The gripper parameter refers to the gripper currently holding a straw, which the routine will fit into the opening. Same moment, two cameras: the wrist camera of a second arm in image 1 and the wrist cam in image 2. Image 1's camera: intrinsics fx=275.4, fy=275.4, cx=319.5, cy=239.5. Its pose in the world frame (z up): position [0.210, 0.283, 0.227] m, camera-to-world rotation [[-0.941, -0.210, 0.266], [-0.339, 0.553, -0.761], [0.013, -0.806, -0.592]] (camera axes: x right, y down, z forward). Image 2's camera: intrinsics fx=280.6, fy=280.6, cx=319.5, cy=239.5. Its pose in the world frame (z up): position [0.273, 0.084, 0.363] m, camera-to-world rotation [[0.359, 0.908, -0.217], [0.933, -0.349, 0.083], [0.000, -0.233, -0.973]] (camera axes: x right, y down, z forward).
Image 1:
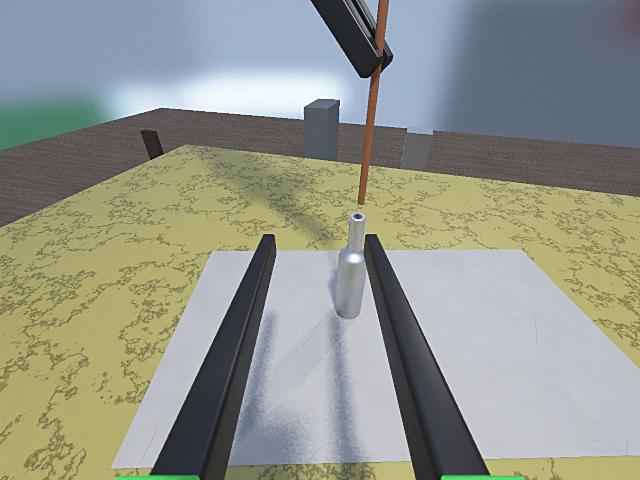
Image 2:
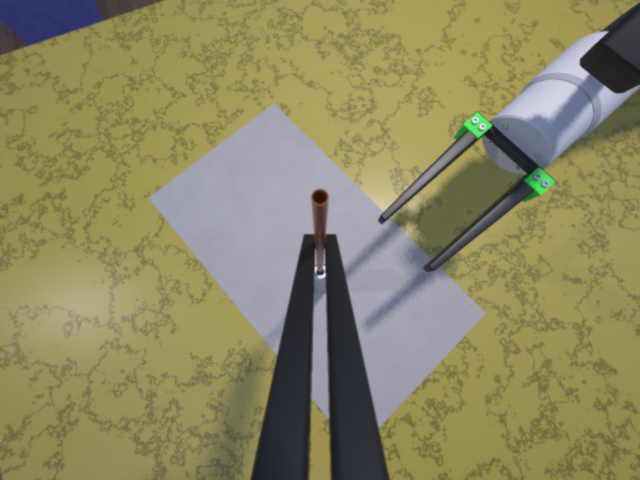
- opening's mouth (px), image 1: x=357, y=216
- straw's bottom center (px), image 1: x=360, y=203
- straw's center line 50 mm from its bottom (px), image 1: x=368, y=136
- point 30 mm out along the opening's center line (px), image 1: x=361, y=181
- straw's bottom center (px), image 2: x=320, y=268
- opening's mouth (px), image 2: x=320, y=271
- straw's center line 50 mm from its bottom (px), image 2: x=320, y=258
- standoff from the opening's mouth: 12.1 mm
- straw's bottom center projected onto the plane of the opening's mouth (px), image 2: x=320, y=270
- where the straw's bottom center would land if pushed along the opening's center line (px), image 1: x=359, y=216
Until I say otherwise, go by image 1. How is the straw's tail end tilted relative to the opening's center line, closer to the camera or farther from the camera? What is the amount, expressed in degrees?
0 degrees
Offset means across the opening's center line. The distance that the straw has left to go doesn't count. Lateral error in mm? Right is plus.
1.2 mm
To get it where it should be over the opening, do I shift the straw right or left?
left
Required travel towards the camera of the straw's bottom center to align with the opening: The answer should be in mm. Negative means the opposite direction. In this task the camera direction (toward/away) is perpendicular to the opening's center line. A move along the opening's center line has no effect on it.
-0.3
